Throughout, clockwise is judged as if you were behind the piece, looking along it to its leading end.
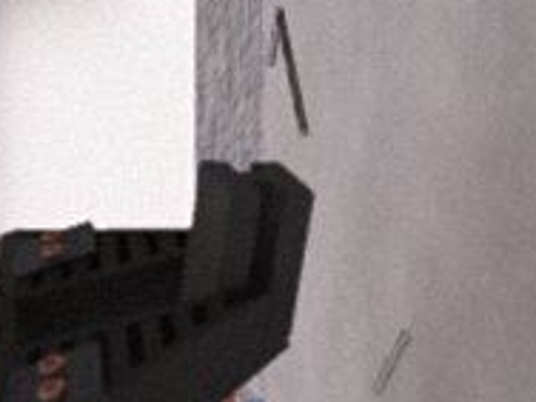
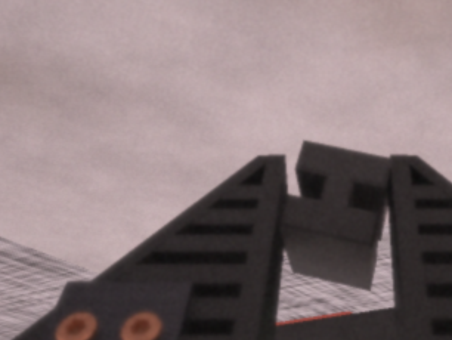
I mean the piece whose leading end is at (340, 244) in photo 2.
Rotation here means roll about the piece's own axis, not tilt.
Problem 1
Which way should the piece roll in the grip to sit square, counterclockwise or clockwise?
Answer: Counterclockwise
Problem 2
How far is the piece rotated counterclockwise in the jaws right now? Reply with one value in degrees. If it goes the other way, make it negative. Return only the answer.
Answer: -13
